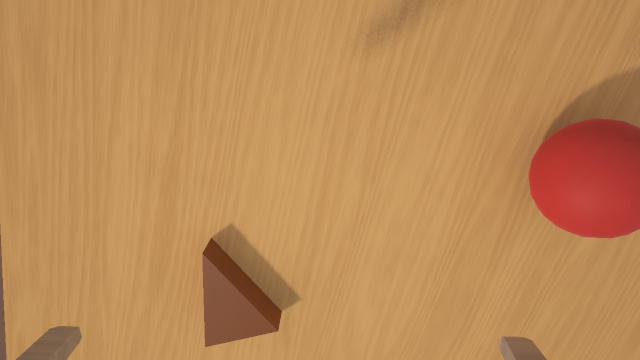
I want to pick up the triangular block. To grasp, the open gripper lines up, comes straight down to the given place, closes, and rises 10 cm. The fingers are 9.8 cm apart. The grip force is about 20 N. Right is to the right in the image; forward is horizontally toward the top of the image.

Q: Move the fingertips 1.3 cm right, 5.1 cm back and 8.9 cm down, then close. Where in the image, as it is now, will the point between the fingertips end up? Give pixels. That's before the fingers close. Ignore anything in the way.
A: (337, 289)

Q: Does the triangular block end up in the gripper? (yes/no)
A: no

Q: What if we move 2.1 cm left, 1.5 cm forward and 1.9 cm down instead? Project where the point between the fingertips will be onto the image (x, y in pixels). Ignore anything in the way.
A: (214, 236)

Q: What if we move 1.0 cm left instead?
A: (242, 335)

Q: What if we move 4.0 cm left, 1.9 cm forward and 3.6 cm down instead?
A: (168, 198)

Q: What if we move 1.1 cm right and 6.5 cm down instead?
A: (334, 215)
